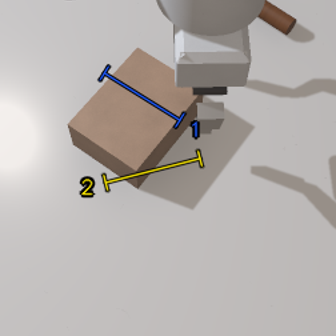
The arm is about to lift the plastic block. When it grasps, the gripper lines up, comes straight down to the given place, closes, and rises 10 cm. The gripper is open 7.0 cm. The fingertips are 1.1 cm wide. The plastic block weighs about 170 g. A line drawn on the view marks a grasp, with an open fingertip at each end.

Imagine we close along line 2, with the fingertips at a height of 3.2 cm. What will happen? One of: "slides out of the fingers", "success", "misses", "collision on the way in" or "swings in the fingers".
slides out of the fingers
